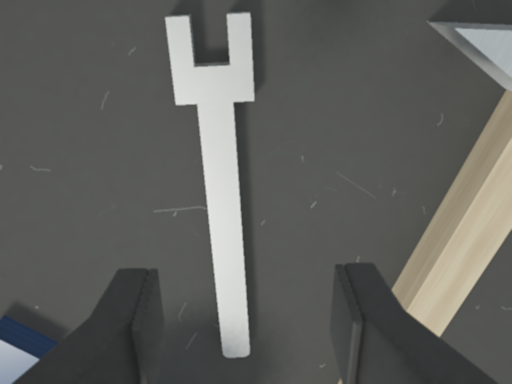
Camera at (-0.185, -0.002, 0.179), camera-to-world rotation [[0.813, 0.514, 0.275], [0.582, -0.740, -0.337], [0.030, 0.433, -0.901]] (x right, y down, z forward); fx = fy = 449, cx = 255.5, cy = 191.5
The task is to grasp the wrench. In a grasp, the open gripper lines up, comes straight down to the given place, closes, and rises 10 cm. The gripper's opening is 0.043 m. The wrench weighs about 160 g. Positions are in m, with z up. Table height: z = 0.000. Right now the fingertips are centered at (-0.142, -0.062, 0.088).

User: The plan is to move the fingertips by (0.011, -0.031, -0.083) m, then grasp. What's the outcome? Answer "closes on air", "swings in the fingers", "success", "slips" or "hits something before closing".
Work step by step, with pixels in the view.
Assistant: Open fingertips: (177, 237) and (273, 235)
Their height above the table: 0.005 m
Way in: clear.
The fingers overlap it by 0.003 m from their tips.
Width at the pads: 0.013 m
Once gripped, the pads press on it head-on.
Weight: about 160 g
Center of mass: (223, 197), 0.019 m horizontally from the middle of where it's gripped
The pads can hold that.
Answer: success

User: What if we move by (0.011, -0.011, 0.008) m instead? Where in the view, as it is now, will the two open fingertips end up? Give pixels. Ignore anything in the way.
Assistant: (174, 372) and (343, 367)

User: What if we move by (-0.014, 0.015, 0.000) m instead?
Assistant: (144, 232) and (328, 228)

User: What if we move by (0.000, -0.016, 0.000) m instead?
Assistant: (131, 342) and (293, 337)

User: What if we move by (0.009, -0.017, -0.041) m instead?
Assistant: (178, 271) and (299, 268)

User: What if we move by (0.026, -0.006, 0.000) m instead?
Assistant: (234, 361) and (390, 356)

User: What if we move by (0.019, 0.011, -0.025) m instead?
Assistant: (246, 252) and (386, 249)

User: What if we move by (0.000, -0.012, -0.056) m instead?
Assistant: (168, 227) and (283, 225)

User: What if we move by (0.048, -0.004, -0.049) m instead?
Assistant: (285, 282) and (396, 279)
